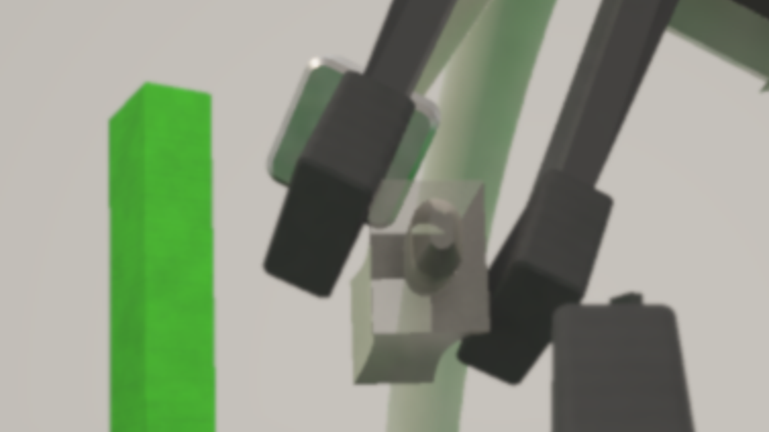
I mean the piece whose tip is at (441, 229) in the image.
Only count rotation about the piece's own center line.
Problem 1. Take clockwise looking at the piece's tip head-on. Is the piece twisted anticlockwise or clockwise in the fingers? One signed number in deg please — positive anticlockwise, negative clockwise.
26
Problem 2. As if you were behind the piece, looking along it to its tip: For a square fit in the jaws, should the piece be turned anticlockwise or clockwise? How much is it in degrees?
26° anticlockwise
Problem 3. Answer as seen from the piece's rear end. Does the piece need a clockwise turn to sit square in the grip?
no
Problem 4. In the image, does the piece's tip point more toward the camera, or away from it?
toward
